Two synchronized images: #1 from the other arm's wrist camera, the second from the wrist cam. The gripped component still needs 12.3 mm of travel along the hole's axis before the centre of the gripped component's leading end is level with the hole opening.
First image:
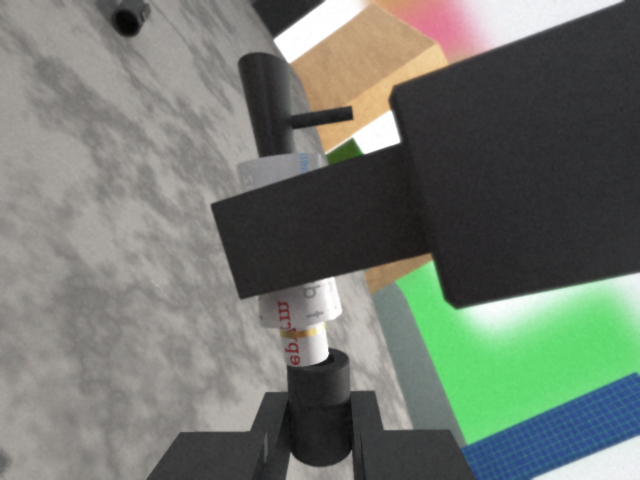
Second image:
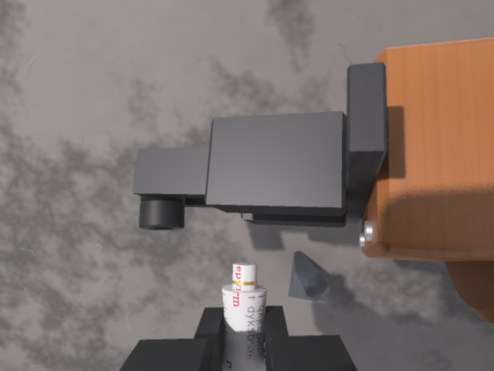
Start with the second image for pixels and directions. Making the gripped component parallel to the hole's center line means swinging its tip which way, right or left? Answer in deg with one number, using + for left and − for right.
1

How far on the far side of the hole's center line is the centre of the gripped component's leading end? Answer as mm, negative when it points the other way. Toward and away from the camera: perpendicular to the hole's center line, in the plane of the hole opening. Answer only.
-11

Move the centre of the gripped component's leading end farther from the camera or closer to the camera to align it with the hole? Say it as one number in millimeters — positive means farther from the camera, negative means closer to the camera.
11

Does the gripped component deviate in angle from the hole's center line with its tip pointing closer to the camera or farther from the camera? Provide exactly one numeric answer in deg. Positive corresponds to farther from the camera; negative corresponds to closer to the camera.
-7

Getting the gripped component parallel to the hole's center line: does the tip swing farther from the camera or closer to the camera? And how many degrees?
farther, 7°
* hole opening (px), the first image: (317,358)
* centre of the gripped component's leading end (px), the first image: (306,358)
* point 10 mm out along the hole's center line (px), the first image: (316,318)
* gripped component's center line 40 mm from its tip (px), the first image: (273,124)
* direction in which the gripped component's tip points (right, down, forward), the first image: [0.14, 0.99, 0.07]
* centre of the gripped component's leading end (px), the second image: (245,263)
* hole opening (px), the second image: (161,228)
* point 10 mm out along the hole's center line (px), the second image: (160,258)
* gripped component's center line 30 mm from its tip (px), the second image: (243,363)
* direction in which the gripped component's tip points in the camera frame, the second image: [0.02, -0.99, 0.10]
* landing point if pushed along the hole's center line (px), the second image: (244,224)
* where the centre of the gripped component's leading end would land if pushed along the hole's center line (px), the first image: (309,425)
